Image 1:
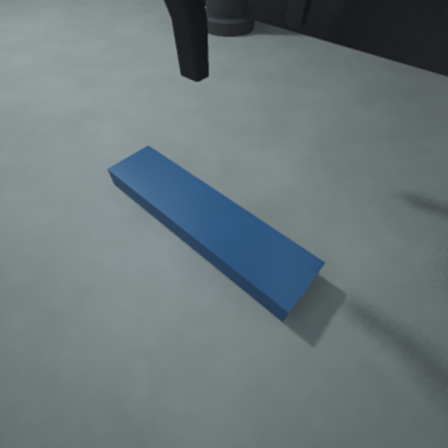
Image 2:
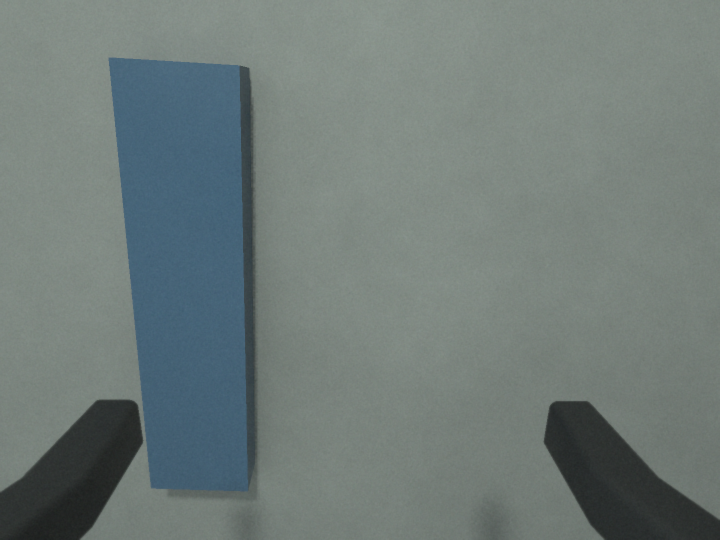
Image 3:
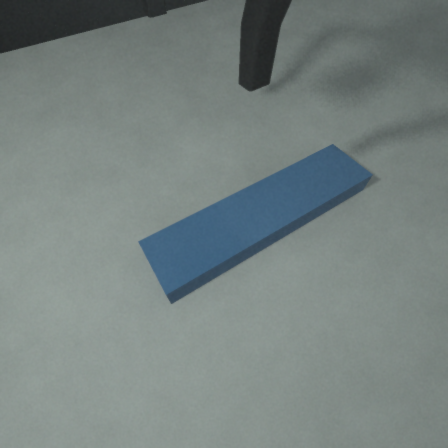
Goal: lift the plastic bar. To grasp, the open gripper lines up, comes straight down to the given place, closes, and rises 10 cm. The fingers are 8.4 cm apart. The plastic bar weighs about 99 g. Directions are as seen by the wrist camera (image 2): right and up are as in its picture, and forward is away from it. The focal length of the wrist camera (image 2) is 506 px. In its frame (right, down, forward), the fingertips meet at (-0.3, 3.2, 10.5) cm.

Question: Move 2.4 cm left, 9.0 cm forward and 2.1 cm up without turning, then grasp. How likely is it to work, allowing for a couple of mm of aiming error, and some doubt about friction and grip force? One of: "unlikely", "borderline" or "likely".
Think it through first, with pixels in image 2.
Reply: Open fingertips: (180, 297) and (398, 299)
Their height above the table: 0.5 cm
Way in: a finger hits the plastic bar at (163, 295).
Answer: unlikely

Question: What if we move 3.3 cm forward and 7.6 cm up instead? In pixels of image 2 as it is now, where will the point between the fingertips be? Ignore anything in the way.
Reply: (349, 107)

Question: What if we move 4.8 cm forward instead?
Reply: (350, 375)
